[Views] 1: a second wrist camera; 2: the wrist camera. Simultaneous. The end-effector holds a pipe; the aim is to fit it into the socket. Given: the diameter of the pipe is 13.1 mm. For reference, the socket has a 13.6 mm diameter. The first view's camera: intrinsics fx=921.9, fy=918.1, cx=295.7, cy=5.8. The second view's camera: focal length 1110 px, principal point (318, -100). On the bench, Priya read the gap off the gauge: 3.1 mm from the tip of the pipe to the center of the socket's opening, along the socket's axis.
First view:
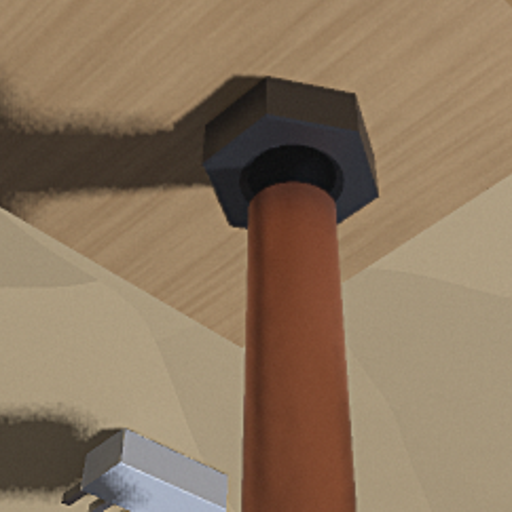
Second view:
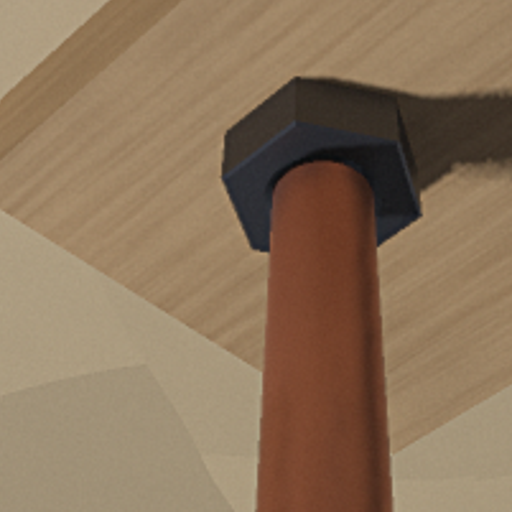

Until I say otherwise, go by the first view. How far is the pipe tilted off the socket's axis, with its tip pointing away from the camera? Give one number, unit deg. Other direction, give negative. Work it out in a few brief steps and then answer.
Tip at (292, 211)
30 mm back along its center line: (296, 402)
If it were straight, that would be at (294, 393)
The difference has a component of 9.3 px away from the camera
At about 4.73 px/mm, that's 9.3 / 4.73 = 2.0 mm
Its tail end leans asin(2.0 / 30) = 4° that way, so its tip points towards the camera
Answer: -4

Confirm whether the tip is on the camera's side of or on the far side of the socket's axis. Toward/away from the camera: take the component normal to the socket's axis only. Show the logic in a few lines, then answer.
The first view: tip at (292, 211), socket at (291, 182)
The second view: tip at (323, 201), socket at (323, 199)
Let g be the gap along the axis, d the offset away from the first view's camera, and s the offset to the right in the first view
s ≈ 0.0 mm
In the first view it looks 4.2 mm out along the axis: 0.71 g + 0.7 d = 4.2
In the second view it looks 0.2 mm out along the axis: 0.71 g - 0.7 d = 0.2
Solving: g = 3.1 mm, d = 2.9 mm
Answer: Far side
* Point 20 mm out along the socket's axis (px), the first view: (293, 291)
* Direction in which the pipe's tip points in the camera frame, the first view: [-0.02, -0.62, 0.79]
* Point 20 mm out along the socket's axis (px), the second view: (324, 326)
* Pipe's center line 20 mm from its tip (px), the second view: (323, 324)
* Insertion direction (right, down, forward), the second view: [-0.01, -0.51, 0.86]
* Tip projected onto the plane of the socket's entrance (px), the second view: (322, 183)
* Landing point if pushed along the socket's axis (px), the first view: (291, 196)

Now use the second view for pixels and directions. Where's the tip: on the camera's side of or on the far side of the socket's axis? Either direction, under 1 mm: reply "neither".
Camera's side

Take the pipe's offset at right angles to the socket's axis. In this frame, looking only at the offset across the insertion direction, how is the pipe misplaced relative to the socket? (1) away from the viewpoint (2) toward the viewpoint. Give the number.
2
